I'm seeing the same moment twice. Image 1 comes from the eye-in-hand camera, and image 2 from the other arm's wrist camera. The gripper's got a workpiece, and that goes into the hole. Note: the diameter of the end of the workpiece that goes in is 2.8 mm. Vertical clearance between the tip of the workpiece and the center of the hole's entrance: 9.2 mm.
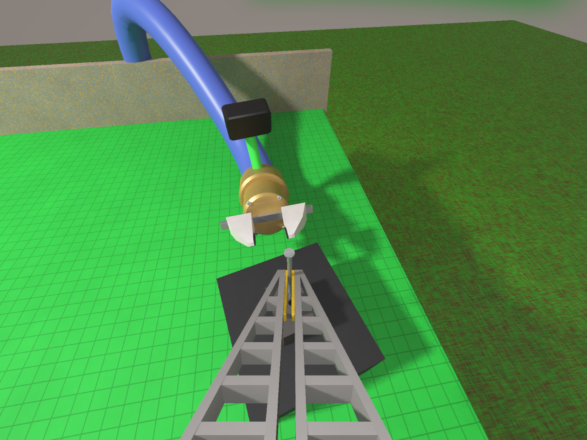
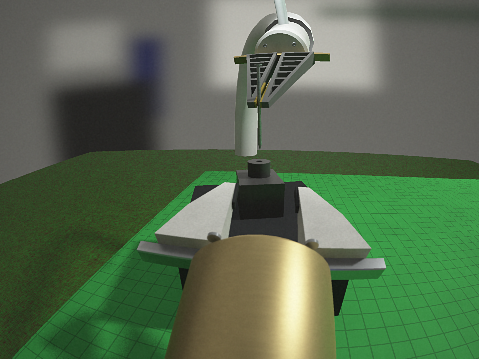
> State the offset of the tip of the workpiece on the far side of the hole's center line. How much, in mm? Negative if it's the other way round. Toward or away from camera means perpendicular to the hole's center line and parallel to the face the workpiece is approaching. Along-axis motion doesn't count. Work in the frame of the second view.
1
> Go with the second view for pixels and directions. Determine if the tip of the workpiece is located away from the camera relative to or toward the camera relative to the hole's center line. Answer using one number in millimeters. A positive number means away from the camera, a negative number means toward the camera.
1
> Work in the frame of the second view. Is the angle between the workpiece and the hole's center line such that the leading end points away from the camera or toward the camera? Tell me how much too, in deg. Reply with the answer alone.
toward, 0.1 deg
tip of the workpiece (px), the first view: (290, 298)
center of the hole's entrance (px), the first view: (291, 302)
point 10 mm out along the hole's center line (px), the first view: (291, 297)
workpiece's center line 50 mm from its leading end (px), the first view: (289, 267)
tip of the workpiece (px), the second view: (260, 149)
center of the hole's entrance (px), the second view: (259, 161)
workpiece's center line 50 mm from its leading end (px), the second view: (259, 85)
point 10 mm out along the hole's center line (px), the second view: (259, 148)
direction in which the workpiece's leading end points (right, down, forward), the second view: [0.03, 0.96, 0.29]
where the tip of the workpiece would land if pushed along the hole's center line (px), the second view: (260, 160)
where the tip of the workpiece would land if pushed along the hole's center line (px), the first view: (290, 303)
